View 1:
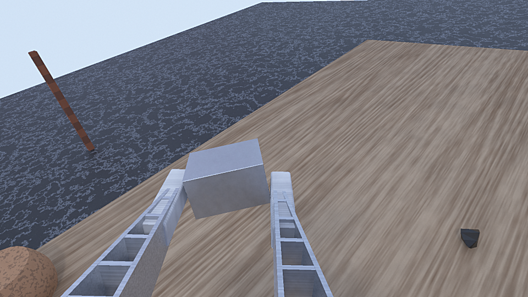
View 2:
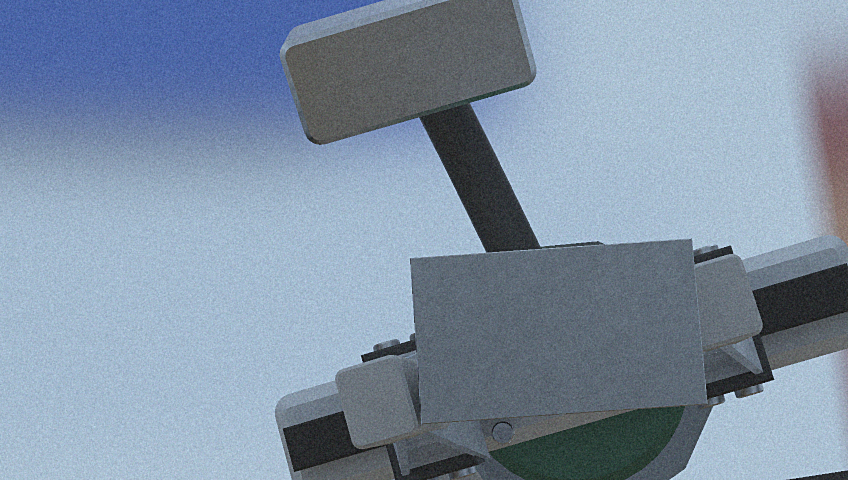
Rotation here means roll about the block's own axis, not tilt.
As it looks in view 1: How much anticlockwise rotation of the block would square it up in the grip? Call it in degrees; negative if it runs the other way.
-12

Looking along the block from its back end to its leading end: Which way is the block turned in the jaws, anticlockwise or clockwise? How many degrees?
12° anticlockwise
